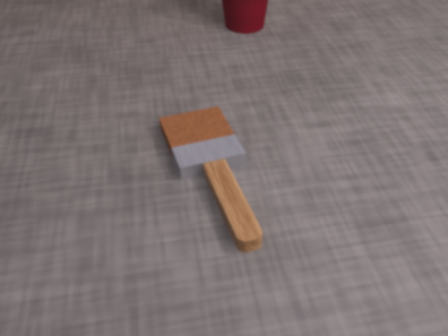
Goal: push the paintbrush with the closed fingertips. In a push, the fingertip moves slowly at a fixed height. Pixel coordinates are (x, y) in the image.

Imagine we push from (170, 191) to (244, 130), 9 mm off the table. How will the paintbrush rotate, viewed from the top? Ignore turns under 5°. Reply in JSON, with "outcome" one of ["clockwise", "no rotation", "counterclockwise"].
{"outcome": "counterclockwise"}
